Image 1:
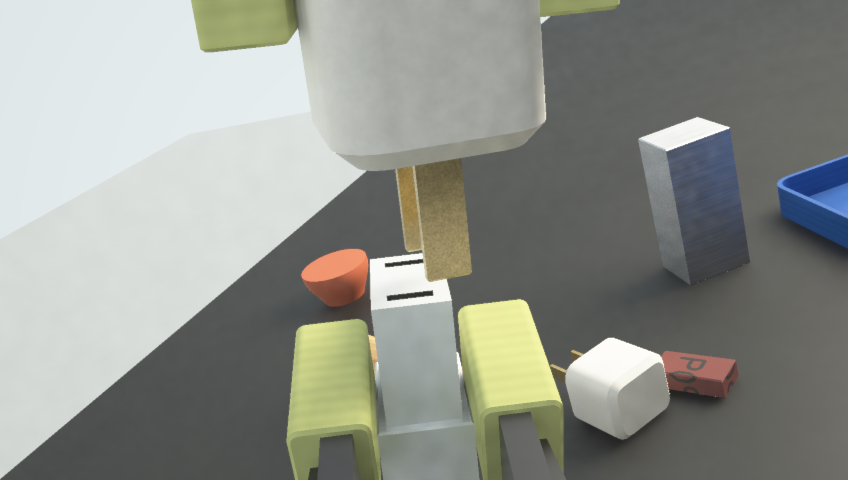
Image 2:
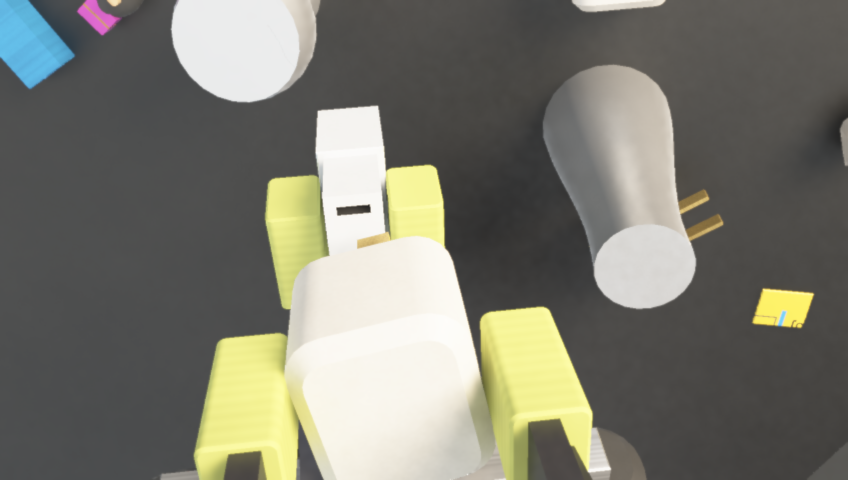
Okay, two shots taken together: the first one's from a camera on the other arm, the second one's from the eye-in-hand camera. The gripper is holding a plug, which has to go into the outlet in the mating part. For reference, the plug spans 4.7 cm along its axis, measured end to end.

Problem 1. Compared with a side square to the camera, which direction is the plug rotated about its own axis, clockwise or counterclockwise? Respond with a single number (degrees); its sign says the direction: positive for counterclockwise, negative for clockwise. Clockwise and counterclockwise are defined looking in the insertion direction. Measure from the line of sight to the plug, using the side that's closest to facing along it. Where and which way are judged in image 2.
+10

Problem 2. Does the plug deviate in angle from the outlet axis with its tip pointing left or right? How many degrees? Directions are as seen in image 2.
0°

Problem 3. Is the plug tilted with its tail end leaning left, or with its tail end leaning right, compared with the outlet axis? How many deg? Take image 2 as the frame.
0°

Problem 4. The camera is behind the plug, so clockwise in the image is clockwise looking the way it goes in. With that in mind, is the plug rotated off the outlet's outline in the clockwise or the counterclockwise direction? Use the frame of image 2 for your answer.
It's rotated off in the counterclockwise direction.

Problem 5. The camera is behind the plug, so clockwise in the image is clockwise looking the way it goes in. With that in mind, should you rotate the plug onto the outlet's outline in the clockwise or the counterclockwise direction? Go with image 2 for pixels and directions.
Rotate it in the clockwise direction.

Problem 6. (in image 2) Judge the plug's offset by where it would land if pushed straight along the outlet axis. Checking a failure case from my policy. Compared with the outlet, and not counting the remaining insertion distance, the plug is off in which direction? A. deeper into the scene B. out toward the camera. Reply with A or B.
A

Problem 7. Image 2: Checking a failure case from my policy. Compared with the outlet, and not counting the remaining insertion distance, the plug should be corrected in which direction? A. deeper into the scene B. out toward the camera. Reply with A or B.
B

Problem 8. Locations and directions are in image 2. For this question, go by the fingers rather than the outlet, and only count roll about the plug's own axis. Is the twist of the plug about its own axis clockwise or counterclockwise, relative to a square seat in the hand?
Counterclockwise

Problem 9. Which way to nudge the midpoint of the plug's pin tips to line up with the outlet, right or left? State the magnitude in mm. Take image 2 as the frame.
Left, 5 mm

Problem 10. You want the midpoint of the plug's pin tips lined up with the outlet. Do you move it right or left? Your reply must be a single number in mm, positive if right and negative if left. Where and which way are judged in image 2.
-5
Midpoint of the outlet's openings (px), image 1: [407, 278]
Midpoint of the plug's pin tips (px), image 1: [437, 262]
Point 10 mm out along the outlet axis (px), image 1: [400, 216]
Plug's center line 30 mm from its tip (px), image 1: [414, 52]
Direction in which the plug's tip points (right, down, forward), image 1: [0.11, 0.93, 0.34]
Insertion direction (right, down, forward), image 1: [0.10, 0.93, 0.35]
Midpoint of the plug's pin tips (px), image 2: [381, 265]
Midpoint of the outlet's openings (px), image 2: [356, 238]
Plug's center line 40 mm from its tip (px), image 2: [392, 393]
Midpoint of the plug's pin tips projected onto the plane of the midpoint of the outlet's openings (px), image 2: [380, 255]
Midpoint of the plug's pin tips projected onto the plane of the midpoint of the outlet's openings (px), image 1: [439, 286]
